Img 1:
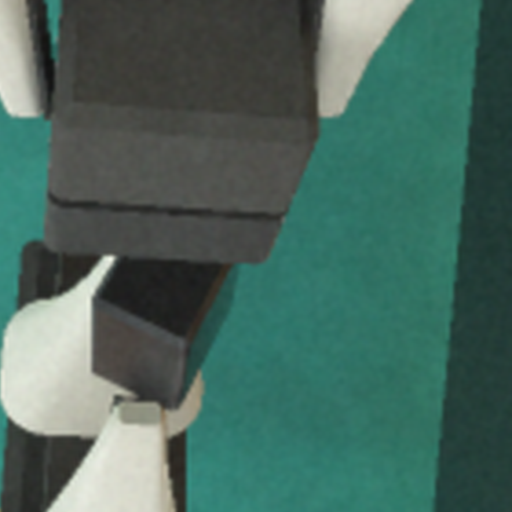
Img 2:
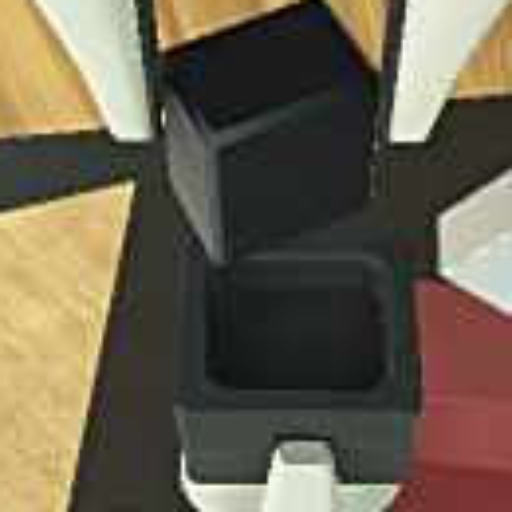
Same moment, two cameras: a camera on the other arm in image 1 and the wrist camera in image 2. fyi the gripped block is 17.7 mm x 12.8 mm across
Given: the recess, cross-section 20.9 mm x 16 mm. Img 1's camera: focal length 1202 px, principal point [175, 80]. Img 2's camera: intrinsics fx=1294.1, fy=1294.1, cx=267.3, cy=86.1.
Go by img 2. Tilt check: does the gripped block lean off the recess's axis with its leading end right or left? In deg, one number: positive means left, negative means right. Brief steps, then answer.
Leading end at [270, 194]
20 mm back along its center line: [267, 67]
If it were straight, that would be at [271, 79]
The difference has a component of 3.6 px left
At about 10.95 px/mm, that's 3.6 / 10.95 = 0.3 mm
Its rear end leans asin(0.3 / 20) = 1° that way, so its leading end points right
So: -1
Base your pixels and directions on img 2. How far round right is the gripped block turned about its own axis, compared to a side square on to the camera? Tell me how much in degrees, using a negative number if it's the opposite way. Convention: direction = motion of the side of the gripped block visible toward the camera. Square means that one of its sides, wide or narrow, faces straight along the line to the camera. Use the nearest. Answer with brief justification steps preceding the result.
Across its leading end, its midline runs from [200, 223] to [338, 167]
Square to the camera, that would run from [193, 196] to [347, 193]
So it's rolled about 25° right
So: 25
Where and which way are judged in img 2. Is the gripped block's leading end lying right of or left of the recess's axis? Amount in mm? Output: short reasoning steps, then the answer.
Leading end at [270, 194], recess at [298, 319]
Gap along the axis ≈ 20.7 mm
Pushed straight in, it lands at [269, 288]
Its miss has a component of 29.4 px left
Scale that way ≈ 8.66 px/mm
Offset = 29.4 / 8.66 = 3.4 mm
So: Left, 3.4 mm
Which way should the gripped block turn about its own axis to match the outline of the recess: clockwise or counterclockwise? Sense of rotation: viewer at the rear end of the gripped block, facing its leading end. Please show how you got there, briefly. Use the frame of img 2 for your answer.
Across its leading end, its midline runs from [200, 223] to [338, 167]
Matched to the recess, that would run from [193, 194] to [347, 194]
So it's rolled about 26° counterclockwise
So: Clockwise
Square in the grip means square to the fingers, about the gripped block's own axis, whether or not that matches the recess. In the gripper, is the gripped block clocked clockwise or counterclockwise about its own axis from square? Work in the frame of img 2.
Counterclockwise
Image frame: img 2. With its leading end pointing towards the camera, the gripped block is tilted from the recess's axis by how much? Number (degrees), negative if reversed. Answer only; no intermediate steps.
4
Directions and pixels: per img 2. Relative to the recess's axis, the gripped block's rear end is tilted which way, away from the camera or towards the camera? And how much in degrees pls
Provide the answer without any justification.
Away, 4 degrees
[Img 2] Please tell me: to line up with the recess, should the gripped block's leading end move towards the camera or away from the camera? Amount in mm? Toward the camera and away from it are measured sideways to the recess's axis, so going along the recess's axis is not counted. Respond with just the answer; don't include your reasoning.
Towards, 3.9 mm
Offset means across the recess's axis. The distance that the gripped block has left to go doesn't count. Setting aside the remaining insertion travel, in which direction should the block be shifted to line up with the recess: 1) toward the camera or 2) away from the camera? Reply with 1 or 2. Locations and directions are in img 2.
1
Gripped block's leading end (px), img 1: [171, 263]
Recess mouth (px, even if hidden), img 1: [158, 142]
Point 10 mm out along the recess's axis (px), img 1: [148, 190]
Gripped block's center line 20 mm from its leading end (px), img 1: [162, 335]
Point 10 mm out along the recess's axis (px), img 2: [300, 277]
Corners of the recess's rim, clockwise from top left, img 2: [209, 256], [386, 258], [393, 385], [204, 384]
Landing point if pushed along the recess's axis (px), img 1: [196, 172]
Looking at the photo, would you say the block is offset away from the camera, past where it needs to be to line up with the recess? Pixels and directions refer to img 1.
No
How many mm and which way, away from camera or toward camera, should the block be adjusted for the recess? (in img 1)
2.4 mm away from the camera.
